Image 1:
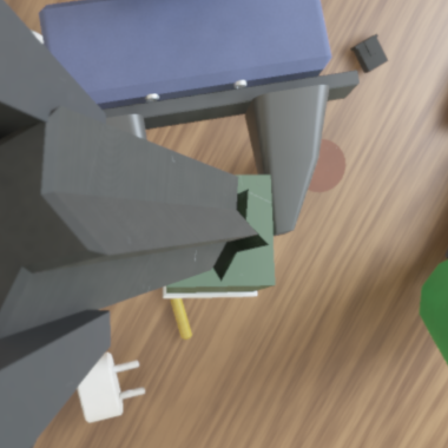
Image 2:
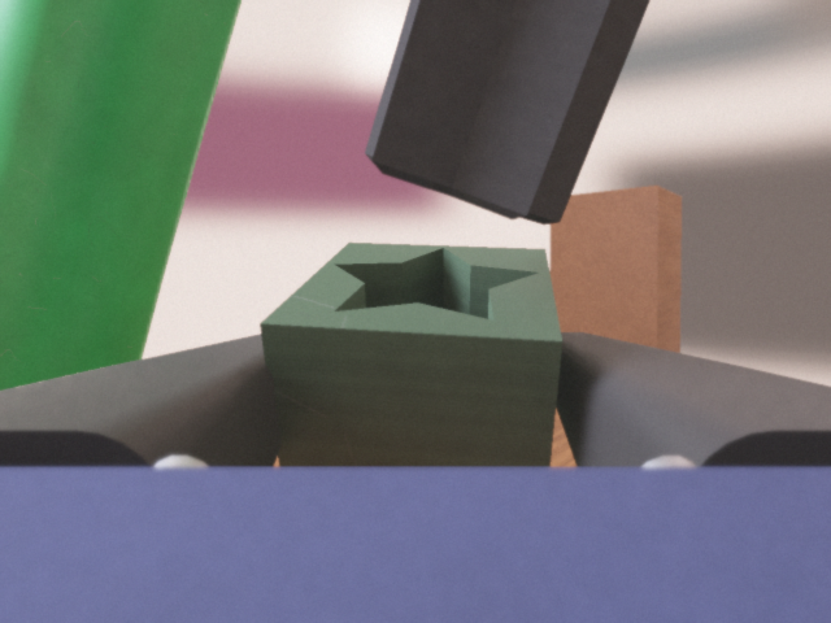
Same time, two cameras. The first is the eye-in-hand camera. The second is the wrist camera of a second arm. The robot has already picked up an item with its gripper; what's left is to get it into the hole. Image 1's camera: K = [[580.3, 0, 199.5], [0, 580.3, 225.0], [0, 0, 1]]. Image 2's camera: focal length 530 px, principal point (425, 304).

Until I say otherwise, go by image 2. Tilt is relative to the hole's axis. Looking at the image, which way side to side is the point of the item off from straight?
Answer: Left
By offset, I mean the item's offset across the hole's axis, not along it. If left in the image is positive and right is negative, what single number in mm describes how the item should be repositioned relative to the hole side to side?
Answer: +4 mm
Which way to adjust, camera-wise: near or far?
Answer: Far.
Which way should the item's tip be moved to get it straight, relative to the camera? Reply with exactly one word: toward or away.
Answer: away
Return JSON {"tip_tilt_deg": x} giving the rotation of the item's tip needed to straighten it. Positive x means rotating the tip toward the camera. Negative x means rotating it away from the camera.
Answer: {"tip_tilt_deg": -7}
